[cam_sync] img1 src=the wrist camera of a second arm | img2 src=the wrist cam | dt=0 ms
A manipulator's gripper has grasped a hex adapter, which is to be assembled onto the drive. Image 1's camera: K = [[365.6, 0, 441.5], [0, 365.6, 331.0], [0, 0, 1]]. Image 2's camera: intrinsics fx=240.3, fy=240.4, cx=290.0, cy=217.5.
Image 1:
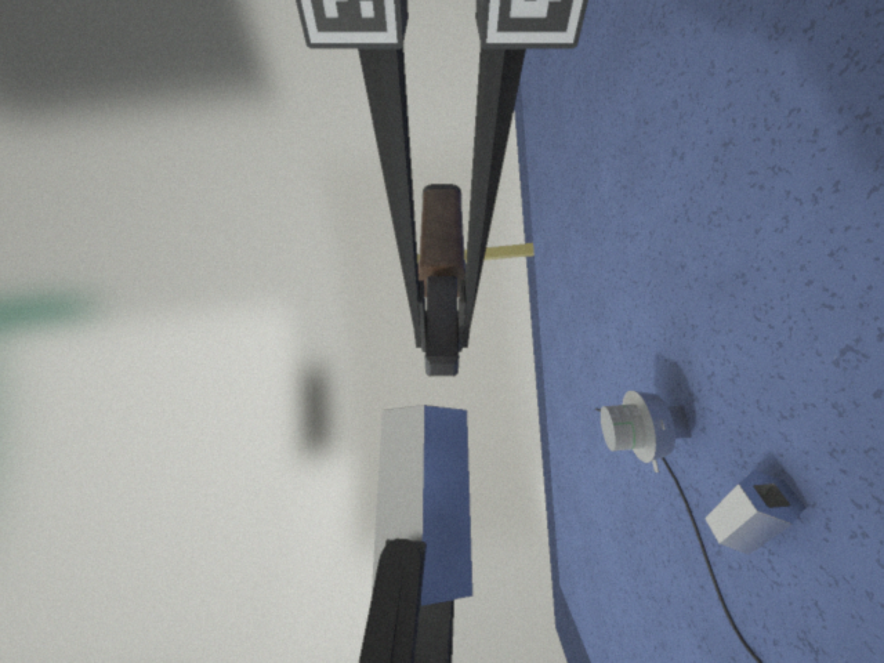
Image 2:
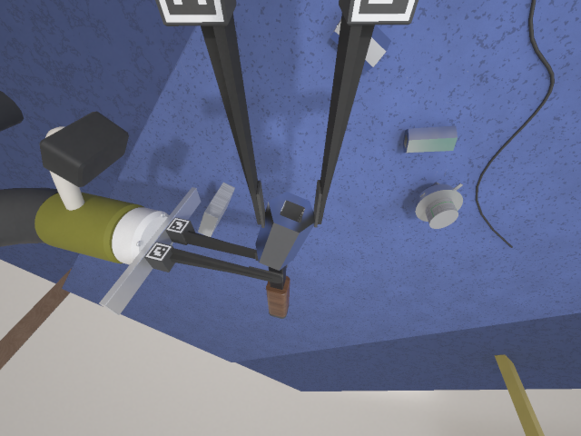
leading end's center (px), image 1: (425, 414)
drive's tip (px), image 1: (441, 370)
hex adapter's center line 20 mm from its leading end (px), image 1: (424, 477)
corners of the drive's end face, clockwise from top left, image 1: (427, 362), (456, 362), (455, 377), (428, 377)
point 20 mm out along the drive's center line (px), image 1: (441, 421)
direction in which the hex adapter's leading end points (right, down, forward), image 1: [0.00, -0.92, 0.39]
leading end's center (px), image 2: (274, 251)
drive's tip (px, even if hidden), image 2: (277, 258)
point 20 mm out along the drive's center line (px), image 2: (276, 243)
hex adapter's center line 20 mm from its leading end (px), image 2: (280, 237)
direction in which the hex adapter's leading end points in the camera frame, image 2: [-0.27, 0.60, 0.76]
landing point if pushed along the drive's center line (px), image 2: (275, 263)
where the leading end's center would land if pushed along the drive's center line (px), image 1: (426, 370)

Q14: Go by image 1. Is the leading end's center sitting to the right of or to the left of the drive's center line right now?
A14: left

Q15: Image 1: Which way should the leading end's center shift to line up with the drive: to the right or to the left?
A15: right

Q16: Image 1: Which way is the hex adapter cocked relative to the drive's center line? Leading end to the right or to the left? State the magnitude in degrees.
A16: 1 degree left

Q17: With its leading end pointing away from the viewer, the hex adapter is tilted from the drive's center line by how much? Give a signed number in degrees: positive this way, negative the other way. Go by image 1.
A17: -15

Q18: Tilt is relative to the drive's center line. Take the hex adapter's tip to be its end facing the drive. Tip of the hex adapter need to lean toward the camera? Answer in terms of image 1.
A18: No

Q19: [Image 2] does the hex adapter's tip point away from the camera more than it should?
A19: yes

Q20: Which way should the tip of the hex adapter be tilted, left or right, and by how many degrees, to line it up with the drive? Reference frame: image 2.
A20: Right, 14 degrees

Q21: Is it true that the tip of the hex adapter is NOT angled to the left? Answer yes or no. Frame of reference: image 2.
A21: no

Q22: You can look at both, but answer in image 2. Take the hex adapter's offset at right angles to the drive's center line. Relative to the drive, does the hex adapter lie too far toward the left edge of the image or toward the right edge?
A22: It lies too far toward the left edge.

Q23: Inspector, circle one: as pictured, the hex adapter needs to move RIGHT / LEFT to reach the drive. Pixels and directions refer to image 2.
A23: Right

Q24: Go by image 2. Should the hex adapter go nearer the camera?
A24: No

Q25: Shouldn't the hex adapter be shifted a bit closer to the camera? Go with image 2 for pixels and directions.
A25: No
